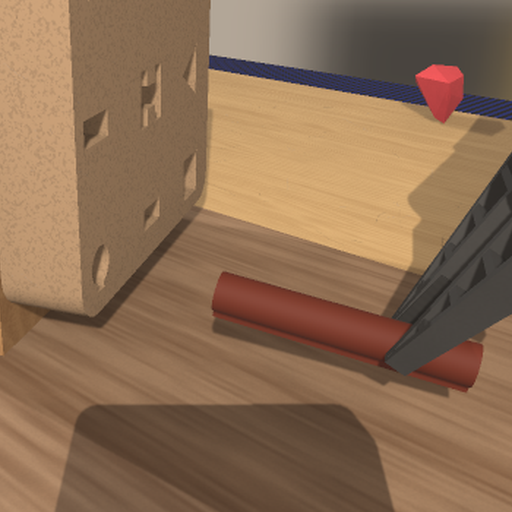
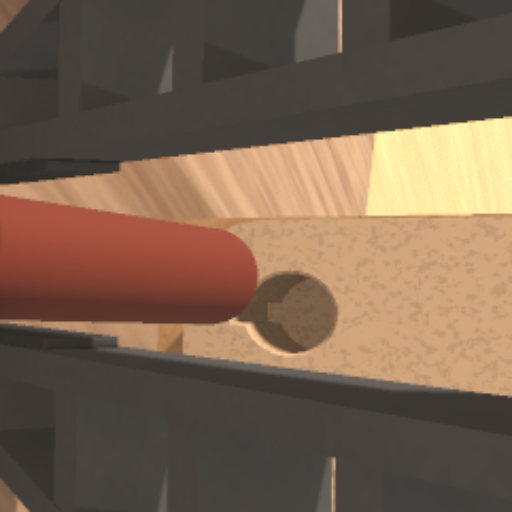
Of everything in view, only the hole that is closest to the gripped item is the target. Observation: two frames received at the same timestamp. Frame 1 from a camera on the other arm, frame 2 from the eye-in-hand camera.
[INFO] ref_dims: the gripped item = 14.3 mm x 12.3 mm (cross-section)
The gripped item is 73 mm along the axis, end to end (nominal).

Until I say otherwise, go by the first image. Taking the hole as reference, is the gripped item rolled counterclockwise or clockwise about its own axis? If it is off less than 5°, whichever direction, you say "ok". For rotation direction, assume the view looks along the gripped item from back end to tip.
ok
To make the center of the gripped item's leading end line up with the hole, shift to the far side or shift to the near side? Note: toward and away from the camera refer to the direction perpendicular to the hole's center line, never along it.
Far side
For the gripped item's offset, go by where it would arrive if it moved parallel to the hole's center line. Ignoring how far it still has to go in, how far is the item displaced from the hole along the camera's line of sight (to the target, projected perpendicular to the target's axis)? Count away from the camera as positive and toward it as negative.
-4.0 mm
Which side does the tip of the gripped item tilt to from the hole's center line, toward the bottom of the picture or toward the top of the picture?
Up
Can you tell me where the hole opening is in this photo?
(100,265)
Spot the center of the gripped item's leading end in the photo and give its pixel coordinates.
(218,290)
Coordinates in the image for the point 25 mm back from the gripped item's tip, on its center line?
(300,314)
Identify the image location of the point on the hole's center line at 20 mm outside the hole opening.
(158,274)
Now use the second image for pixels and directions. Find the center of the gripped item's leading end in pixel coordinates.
(208,276)
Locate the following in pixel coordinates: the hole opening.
(289,313)
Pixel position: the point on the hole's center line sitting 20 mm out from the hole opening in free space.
(252,312)
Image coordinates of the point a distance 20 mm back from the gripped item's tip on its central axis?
(128,269)
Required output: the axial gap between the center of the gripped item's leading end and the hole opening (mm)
40.4
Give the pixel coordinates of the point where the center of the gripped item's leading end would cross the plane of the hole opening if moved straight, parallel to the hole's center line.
(290,284)
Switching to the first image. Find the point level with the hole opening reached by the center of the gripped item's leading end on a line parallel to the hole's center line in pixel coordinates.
(95,270)
